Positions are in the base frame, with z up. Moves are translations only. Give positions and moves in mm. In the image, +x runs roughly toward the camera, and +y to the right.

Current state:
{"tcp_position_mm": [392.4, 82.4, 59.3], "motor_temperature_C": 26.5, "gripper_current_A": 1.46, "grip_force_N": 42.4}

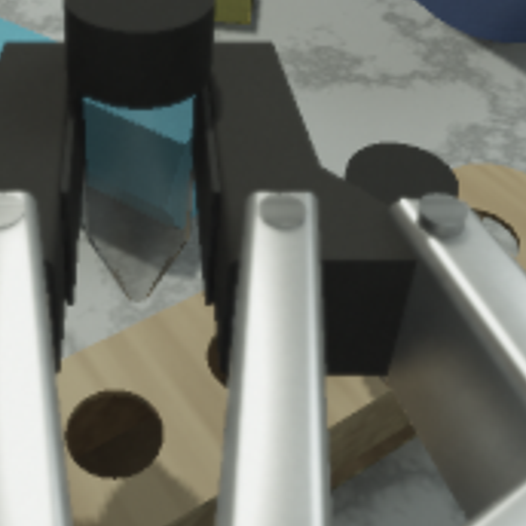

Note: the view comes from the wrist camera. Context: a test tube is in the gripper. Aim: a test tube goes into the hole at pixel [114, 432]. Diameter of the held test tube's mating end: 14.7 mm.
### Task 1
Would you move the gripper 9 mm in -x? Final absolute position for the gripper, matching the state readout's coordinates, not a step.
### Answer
[383.4, 82.4, 59.3]
